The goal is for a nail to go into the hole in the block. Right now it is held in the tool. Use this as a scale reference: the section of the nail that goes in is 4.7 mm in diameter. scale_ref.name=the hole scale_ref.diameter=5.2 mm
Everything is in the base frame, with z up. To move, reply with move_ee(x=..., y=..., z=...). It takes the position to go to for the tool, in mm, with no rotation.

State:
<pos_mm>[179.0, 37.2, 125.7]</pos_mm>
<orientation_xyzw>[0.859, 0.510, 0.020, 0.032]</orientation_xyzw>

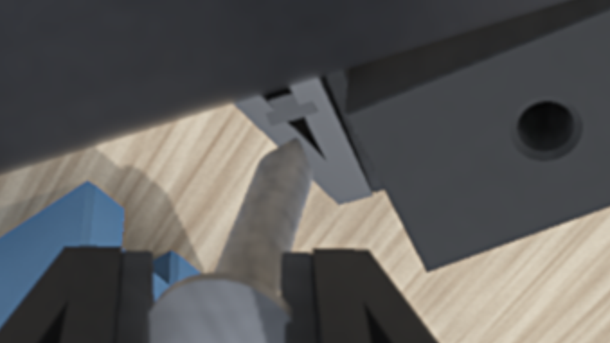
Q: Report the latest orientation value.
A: [0.859, 0.510, 0.020, 0.032]

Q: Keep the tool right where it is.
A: move_ee(x=179.0, y=37.2, z=125.7)
